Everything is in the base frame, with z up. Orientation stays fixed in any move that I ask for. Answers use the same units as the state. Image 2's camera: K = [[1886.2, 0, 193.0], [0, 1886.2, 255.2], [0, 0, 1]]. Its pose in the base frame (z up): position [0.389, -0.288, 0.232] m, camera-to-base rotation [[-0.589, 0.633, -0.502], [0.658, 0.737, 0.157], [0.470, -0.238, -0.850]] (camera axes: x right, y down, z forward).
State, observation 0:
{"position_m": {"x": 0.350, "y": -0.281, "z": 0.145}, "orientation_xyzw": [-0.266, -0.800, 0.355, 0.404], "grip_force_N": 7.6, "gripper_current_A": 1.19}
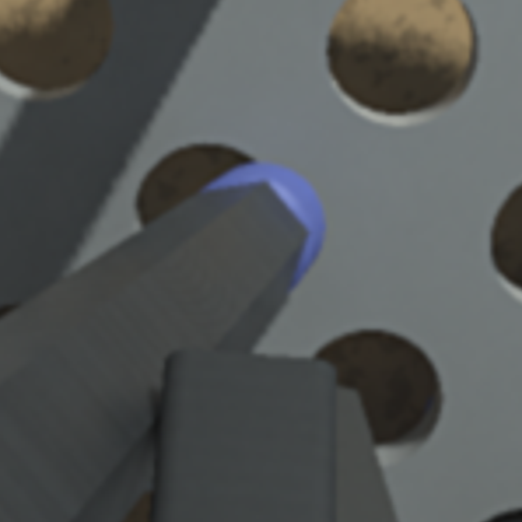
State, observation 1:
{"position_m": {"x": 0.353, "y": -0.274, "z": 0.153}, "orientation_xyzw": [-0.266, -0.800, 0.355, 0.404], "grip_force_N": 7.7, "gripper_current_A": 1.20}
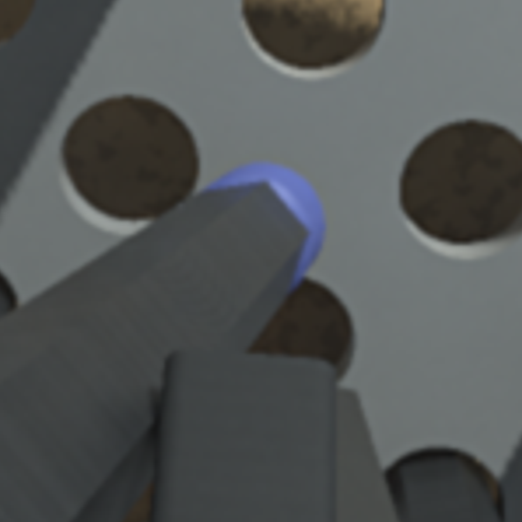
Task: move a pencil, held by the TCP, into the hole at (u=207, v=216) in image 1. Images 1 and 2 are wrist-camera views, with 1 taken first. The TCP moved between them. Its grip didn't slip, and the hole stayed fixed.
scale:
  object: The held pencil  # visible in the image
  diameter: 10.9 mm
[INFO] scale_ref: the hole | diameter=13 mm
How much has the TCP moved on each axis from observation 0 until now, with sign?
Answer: {"x": 0.003, "y": 0.007, "z": 0.008}
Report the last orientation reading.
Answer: [-0.266, -0.800, 0.355, 0.404]
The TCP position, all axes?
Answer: {"x": 0.353, "y": -0.274, "z": 0.153}
